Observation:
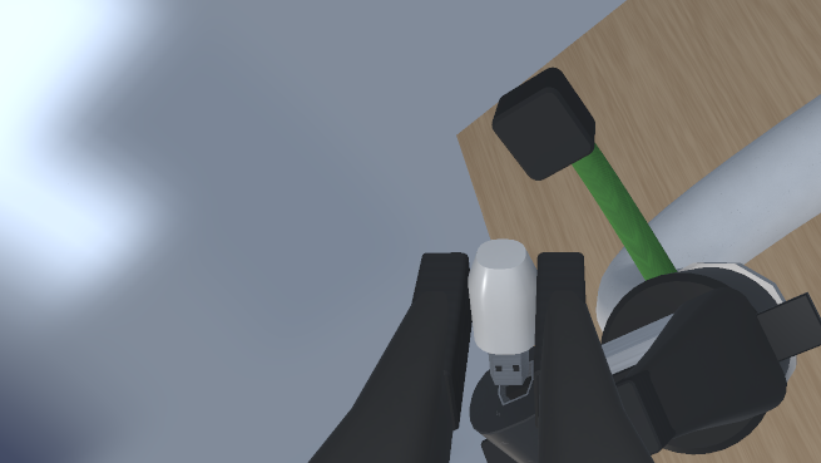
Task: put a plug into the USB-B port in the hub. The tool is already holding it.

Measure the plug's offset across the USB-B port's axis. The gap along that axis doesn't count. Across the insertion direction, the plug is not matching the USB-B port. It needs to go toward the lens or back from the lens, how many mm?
Toward the lens, 1.3 mm.

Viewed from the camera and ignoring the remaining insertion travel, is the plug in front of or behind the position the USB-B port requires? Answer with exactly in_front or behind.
behind

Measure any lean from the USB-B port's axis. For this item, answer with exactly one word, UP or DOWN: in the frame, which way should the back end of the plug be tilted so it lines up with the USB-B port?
DOWN

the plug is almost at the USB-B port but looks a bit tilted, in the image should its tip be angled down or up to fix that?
its tip should be angled up.

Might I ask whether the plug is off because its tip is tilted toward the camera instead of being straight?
No

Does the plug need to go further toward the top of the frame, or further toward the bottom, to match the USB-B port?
Further toward the bottom

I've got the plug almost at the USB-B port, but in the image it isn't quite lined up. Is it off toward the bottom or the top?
top
